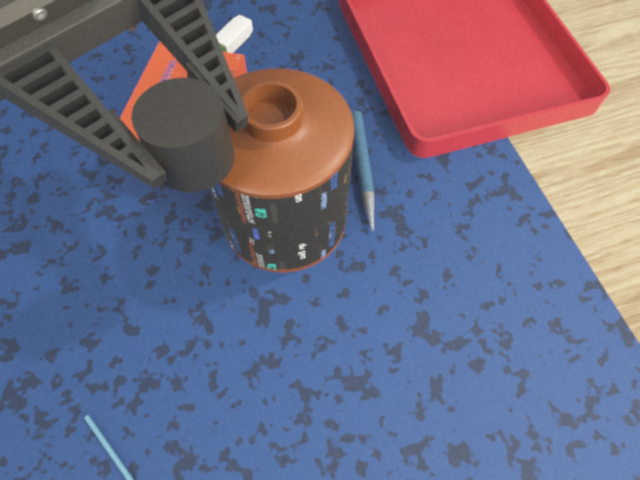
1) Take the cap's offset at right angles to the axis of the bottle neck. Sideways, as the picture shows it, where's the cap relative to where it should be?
Too far left
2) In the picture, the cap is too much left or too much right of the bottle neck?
Too much left
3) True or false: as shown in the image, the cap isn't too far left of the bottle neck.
False
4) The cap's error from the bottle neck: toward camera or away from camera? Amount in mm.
Toward camera, 21.9 mm.
